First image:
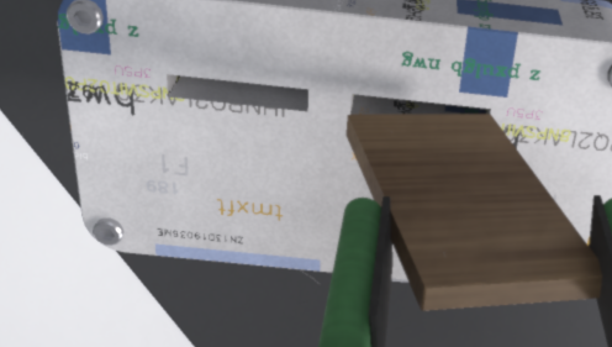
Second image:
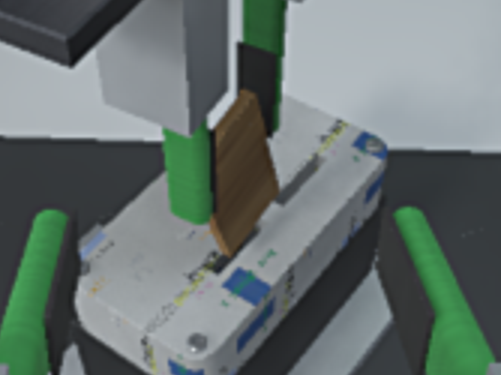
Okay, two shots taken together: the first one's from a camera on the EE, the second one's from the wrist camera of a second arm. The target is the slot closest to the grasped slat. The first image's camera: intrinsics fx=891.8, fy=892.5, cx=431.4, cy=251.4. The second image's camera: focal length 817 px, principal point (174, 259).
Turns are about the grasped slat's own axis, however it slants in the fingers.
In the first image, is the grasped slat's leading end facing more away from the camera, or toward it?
away
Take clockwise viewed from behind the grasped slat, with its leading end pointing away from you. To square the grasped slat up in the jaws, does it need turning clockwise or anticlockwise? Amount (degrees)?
anticlockwise, 8°
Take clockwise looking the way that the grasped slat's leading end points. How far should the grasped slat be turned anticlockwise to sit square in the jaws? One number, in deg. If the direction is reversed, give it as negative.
8
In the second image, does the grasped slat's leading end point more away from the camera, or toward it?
away
